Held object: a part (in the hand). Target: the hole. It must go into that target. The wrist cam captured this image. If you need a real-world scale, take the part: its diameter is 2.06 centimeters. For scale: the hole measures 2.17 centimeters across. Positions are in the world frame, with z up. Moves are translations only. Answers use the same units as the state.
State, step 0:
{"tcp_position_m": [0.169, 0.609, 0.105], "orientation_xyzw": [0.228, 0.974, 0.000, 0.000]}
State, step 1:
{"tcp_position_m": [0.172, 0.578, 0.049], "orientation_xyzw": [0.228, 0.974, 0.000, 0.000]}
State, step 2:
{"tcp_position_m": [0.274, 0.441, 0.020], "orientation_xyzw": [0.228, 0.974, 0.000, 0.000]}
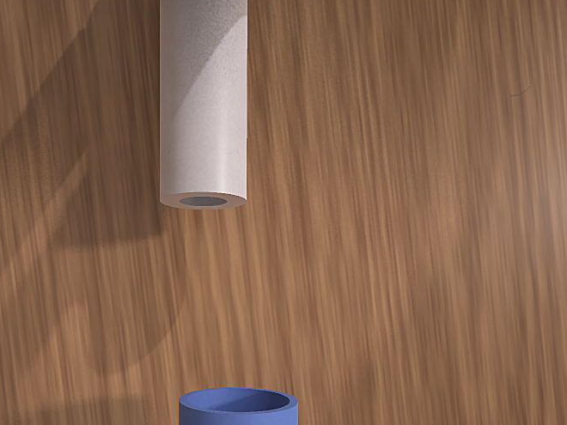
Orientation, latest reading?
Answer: [0.228, 0.974, 0.000, 0.000]
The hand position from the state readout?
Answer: [0.274, 0.441, 0.020]
